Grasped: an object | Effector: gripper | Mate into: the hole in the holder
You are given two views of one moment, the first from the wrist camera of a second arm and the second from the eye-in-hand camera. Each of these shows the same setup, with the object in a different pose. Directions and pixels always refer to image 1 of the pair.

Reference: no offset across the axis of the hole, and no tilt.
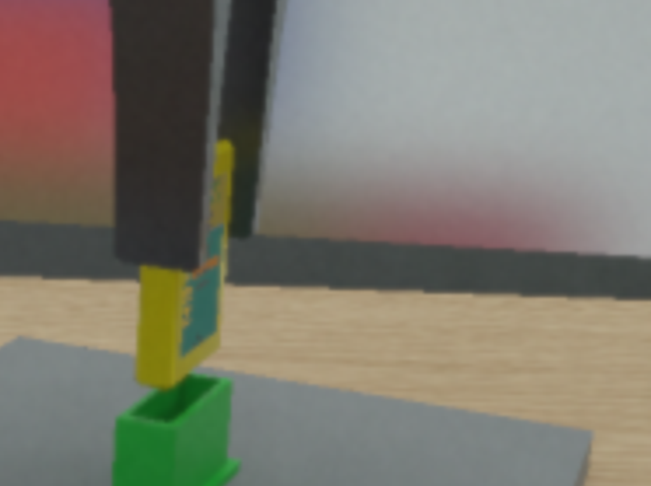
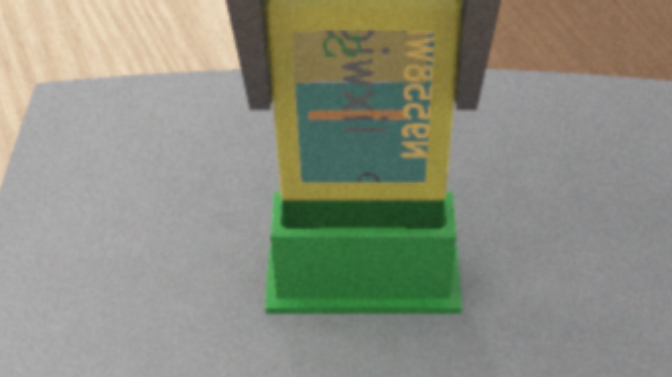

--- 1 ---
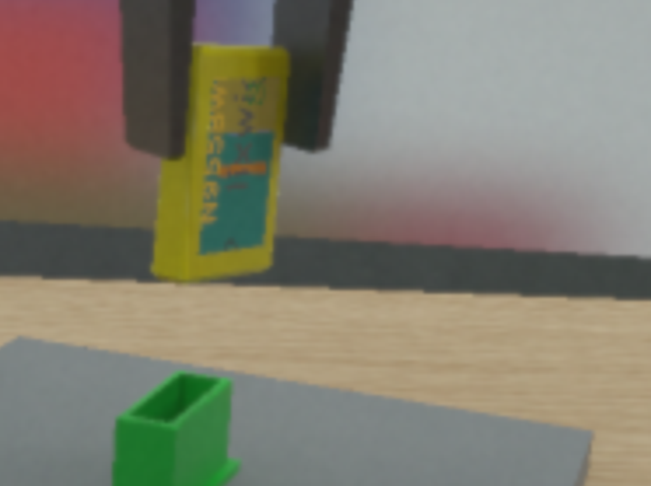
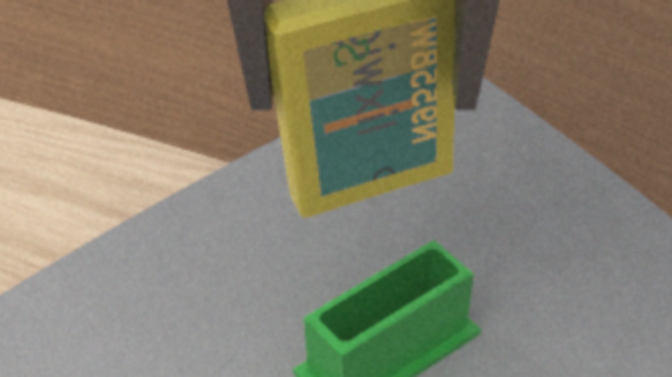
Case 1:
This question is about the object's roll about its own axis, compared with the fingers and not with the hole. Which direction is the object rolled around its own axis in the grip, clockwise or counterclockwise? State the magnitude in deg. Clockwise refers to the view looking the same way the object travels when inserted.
21.5° counterclockwise
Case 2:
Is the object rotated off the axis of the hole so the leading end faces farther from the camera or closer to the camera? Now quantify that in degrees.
3.6° closer

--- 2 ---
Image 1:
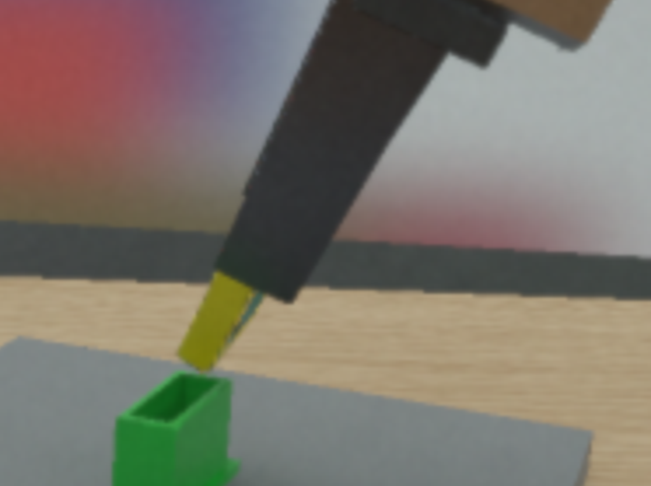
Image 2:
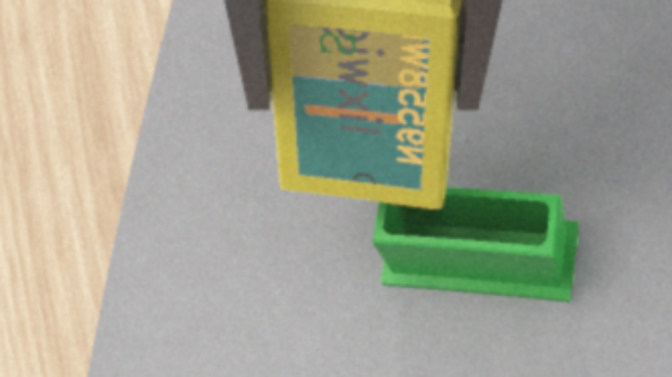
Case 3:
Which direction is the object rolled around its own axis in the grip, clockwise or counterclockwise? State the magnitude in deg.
10.5° clockwise
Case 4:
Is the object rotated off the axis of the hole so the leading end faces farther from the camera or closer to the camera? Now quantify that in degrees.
17.5° farther

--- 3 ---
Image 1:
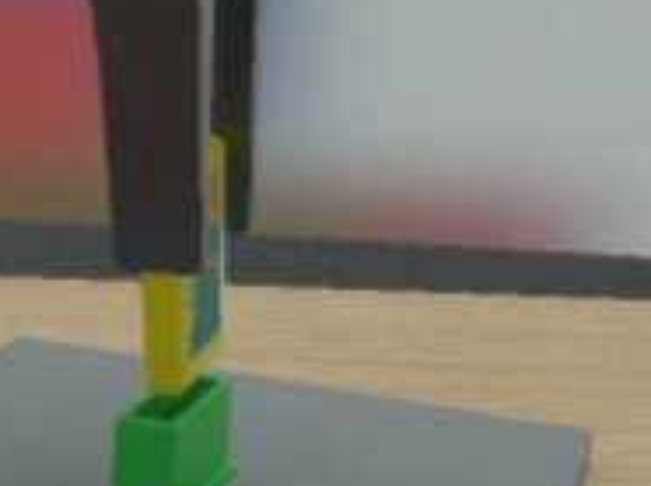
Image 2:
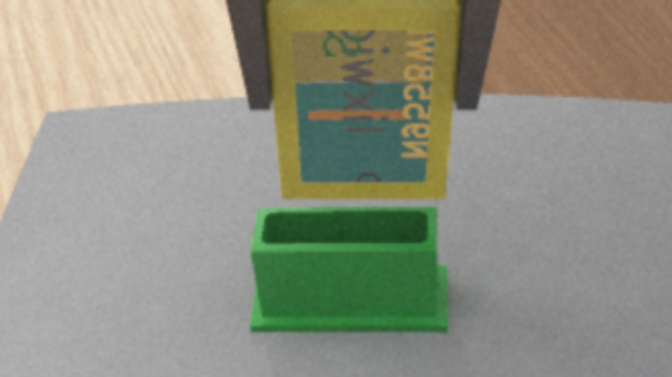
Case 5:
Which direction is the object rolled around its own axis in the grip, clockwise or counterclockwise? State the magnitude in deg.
0.0°
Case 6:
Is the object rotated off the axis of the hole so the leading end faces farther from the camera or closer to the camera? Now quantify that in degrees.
1.6° farther
